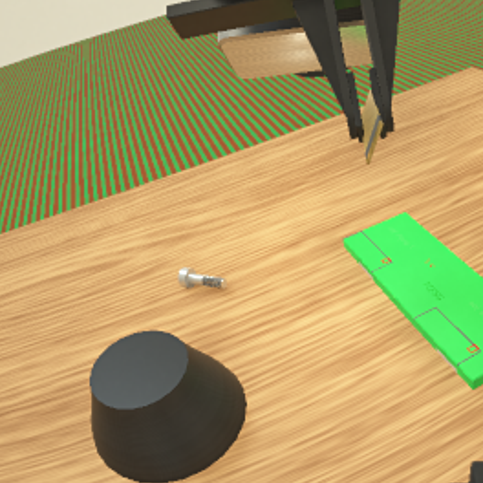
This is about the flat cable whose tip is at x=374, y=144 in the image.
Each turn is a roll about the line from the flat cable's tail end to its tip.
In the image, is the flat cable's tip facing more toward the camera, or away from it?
Toward
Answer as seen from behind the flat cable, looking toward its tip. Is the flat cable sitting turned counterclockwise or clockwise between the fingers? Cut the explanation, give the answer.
Counterclockwise
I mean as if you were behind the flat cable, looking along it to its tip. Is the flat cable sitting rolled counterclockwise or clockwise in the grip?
Counterclockwise
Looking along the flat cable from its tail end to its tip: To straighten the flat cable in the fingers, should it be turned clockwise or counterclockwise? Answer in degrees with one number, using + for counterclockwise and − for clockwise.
-28
